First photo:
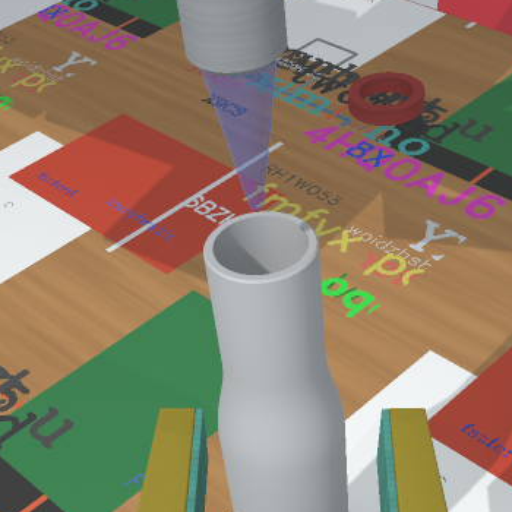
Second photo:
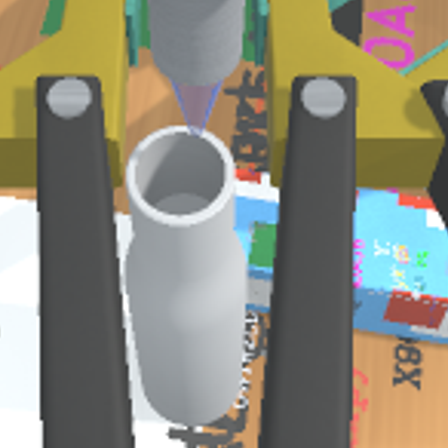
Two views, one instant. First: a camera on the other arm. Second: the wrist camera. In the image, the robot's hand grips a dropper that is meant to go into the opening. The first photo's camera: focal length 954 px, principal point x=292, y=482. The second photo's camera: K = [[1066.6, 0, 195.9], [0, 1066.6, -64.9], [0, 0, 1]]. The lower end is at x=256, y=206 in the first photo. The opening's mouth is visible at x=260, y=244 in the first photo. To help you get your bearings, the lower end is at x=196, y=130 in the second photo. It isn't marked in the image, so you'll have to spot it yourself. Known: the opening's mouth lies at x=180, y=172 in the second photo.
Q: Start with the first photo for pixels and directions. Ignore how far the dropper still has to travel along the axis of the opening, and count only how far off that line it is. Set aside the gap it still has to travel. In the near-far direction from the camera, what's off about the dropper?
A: It's too near the camera.
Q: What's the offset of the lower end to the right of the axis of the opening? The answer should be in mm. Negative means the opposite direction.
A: 0.0
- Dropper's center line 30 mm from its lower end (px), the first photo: x=233, y=20
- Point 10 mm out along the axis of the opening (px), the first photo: x=254, y=194
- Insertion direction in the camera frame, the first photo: [0.07, 0.63, 0.77]
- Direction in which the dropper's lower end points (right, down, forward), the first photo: [0.08, 0.62, 0.78]
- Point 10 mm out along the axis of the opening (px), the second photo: x=178, y=146
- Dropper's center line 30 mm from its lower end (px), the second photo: x=196, y=33
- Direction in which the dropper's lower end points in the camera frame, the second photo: [0.00, 0.64, 0.77]
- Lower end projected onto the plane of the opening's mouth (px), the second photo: x=197, y=159
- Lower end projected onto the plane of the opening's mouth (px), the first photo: x=262, y=259
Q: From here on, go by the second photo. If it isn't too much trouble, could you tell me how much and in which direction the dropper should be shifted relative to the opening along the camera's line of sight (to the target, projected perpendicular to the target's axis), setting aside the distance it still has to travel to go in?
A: 2.5 mm toward the camera
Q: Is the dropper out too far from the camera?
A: Yes
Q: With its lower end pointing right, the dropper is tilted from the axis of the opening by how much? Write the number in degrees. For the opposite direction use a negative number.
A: -1
